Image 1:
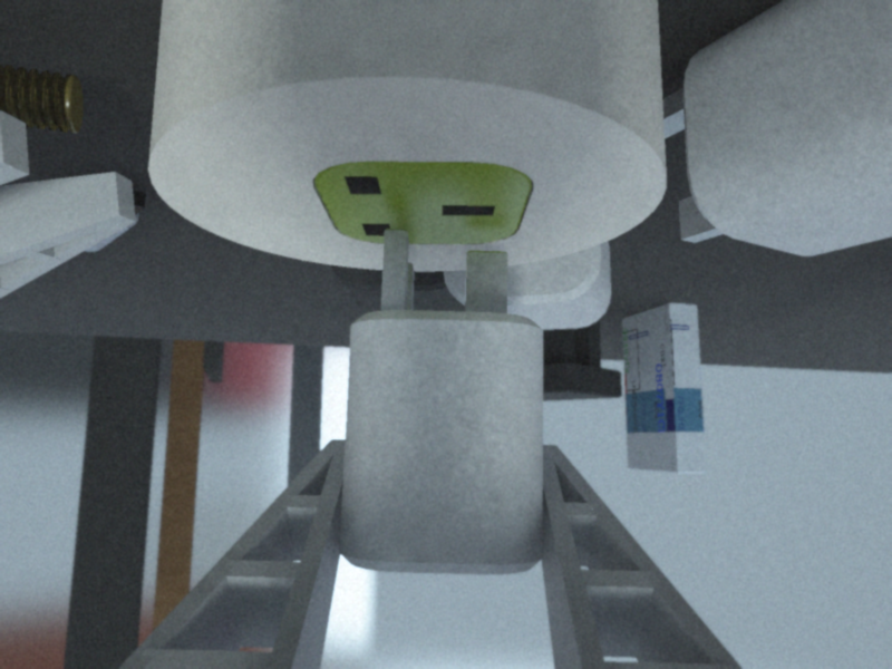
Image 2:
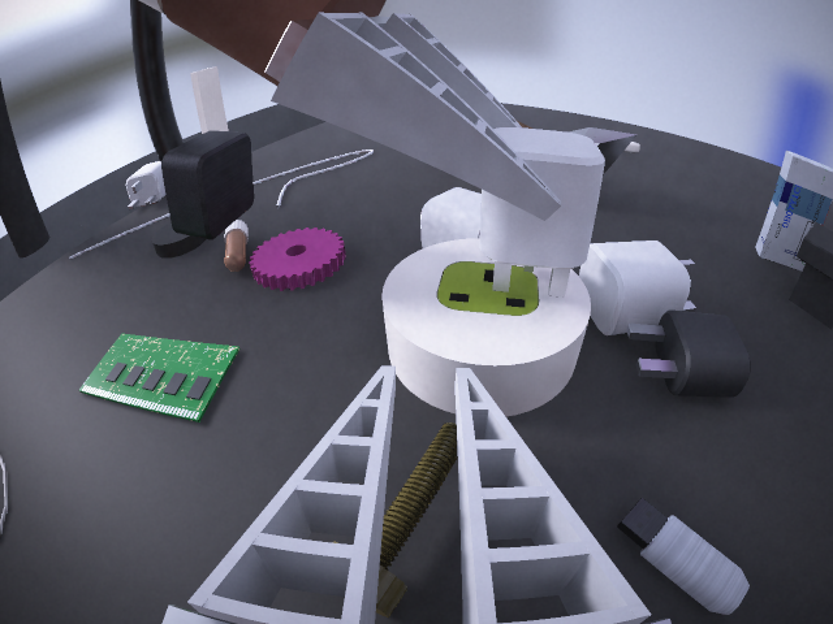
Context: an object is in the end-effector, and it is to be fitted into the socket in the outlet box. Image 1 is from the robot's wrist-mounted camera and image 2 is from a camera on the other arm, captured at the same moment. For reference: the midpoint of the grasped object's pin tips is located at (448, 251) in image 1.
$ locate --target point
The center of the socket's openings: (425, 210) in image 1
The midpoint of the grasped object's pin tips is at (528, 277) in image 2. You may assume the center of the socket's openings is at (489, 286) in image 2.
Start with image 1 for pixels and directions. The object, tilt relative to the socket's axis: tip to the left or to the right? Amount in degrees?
Right, 1.1 degrees
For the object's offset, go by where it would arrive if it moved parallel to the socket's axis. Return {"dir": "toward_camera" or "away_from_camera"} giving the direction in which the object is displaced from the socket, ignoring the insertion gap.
{"dir": "away_from_camera"}
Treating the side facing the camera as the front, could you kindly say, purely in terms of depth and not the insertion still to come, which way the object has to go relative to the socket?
Toward the front
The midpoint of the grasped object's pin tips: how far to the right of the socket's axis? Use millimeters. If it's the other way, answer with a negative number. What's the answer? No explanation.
4.5
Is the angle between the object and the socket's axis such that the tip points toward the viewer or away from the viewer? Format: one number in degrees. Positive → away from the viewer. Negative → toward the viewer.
0.0
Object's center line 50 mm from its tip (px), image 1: (442, 511)
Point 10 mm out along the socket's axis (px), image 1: (424, 265)
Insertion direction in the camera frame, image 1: [0.01, -0.99, 0.16]
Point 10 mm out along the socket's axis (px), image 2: (490, 265)
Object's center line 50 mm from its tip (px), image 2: (541, 160)
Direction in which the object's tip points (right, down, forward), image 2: [0.03, 0.78, 0.62]
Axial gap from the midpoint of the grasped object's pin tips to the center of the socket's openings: 2.8 mm
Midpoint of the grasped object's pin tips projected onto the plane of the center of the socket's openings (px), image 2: (527, 283)
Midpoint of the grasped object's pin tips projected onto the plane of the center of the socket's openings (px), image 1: (449, 238)
